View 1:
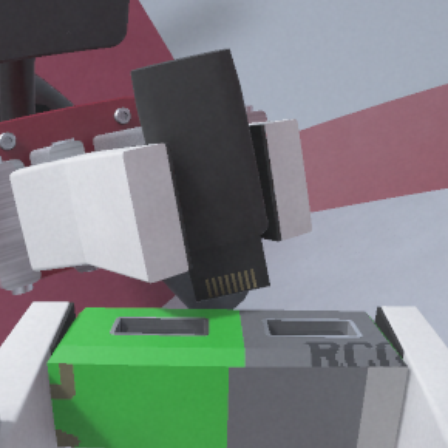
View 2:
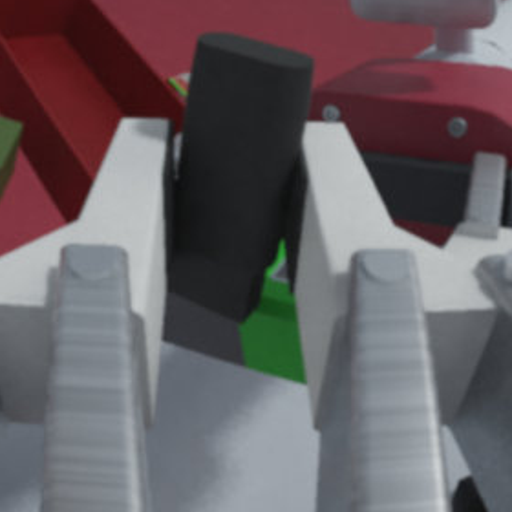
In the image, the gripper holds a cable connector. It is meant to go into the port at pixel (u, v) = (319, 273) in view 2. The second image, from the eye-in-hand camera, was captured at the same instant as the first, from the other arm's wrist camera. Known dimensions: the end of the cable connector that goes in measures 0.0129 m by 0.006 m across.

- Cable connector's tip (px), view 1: (232, 287)
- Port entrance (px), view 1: (160, 326)
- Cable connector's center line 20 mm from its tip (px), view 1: (207, 179)
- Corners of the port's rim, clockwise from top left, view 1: (120, 318), (204, 319), (204, 334), (114, 333)
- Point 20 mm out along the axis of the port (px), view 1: (159, 195)
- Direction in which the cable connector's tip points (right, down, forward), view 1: [0.21, 0.86, 0.47]
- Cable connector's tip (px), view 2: (213, 299)
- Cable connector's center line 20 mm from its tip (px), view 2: (232, 186)
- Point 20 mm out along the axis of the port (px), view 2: (310, 165)
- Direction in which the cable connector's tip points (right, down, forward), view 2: [-0.14, 0.90, 0.42]
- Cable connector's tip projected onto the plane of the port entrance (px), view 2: (215, 309)
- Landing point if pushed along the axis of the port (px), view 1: (231, 299)

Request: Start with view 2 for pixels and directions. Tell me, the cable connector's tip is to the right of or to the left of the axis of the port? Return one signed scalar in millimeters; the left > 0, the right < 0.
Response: 17.1

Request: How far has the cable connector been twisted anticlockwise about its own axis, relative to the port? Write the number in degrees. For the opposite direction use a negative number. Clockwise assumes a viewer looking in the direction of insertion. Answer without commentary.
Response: 3

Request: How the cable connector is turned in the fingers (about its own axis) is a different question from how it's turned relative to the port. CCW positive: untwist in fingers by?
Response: +29°

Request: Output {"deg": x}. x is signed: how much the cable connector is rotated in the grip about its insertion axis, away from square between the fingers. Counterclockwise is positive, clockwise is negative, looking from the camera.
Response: {"deg": -29}

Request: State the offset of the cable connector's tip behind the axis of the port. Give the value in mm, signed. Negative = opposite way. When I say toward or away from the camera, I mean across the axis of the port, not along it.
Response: -5.8

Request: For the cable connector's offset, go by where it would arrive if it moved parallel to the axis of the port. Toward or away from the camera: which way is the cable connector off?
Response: Toward the camera
